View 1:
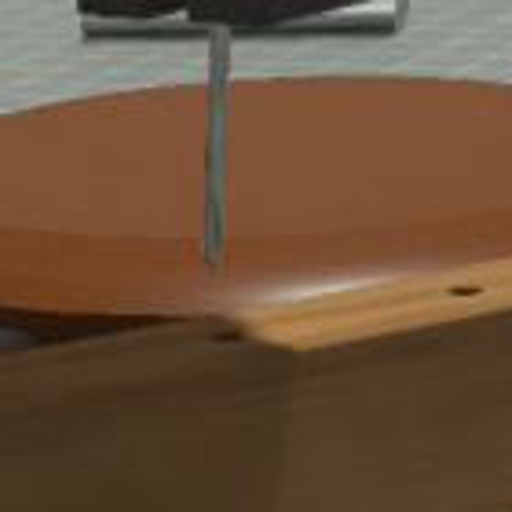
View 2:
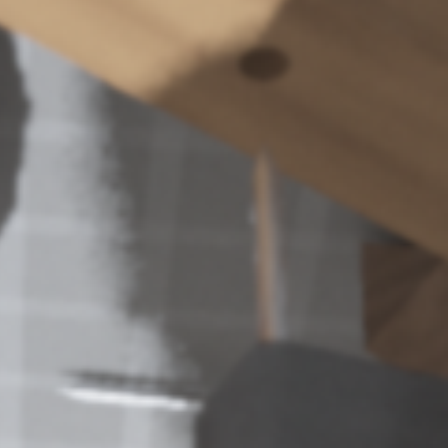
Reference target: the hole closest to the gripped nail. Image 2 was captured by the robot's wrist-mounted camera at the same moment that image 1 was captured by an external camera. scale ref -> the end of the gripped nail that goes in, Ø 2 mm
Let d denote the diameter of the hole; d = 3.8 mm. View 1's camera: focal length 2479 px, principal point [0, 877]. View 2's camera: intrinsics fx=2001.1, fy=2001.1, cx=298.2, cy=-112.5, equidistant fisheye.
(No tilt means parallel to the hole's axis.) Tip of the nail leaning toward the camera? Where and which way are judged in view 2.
No

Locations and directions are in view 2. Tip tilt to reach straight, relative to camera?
5° toward the camera.

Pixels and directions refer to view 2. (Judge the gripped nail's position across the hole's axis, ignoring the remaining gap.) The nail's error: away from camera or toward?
Away from the camera.

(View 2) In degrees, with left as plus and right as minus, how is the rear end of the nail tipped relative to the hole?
-2°

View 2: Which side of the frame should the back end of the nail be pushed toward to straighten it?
Left

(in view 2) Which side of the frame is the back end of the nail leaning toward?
Right
